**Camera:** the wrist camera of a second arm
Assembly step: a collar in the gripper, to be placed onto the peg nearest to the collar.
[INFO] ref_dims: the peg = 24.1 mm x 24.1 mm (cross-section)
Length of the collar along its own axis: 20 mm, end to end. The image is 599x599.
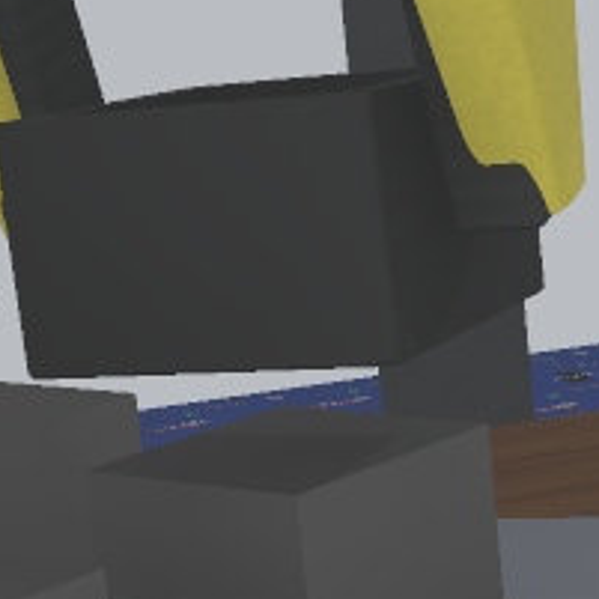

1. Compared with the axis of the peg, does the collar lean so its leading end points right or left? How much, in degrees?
1 degree right
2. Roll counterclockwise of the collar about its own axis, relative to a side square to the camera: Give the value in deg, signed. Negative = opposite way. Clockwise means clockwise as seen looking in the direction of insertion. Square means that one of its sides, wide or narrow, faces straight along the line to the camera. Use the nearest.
-28
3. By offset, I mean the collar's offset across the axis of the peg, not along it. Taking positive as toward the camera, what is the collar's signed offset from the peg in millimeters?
+2.4 mm
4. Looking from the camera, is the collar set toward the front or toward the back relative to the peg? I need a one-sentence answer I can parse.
It is set toward the front.
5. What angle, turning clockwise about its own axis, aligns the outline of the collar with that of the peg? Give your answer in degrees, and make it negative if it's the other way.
+16
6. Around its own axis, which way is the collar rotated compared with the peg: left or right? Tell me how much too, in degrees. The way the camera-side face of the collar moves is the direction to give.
16 degrees right
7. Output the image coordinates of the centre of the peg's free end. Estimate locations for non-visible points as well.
[288, 446]
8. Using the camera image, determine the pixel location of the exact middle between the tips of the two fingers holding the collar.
[289, 221]
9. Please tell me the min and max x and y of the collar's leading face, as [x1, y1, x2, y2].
[20, 288, 550, 381]
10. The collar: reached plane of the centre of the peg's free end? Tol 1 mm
no
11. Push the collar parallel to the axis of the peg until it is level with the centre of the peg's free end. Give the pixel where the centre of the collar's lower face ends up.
[311, 450]
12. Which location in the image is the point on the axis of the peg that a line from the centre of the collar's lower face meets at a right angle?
[275, 329]
